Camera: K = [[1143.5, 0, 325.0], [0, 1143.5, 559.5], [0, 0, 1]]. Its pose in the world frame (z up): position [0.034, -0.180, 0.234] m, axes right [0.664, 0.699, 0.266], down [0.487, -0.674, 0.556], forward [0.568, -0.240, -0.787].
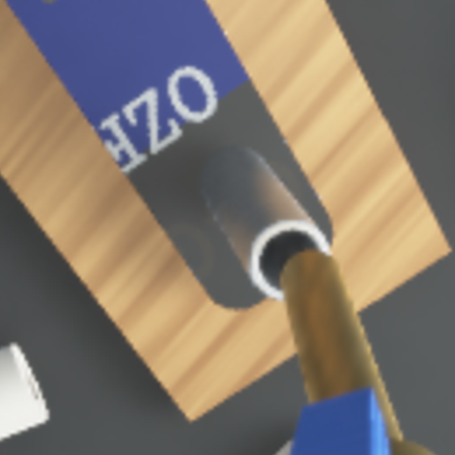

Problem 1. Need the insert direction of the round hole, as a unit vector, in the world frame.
[0.00, 0.00, -1.00]

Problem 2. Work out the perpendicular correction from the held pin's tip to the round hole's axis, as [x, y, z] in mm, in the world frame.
[-0.3, -1.2, 0.0]

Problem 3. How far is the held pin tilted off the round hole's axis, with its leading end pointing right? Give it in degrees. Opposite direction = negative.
8

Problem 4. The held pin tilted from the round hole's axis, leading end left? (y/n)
no

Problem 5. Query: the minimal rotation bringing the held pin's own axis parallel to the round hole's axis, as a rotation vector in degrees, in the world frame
[-7, 4, 0]

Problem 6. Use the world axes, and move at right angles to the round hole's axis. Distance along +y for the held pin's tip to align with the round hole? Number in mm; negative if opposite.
-1.2

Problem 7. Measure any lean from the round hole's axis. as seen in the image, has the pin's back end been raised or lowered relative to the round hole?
it's been lowered.

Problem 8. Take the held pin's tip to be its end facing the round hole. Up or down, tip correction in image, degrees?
Down 2°
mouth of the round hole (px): (290,262)
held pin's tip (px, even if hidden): (310,277)
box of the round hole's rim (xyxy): [259, 231, 320, 292]
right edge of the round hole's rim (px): (320,259)
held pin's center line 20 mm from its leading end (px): (327,334)
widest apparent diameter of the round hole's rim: 63 px
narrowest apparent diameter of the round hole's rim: 58 px
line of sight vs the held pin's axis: 24°
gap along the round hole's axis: 8.6 mm
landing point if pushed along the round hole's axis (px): (296,257)
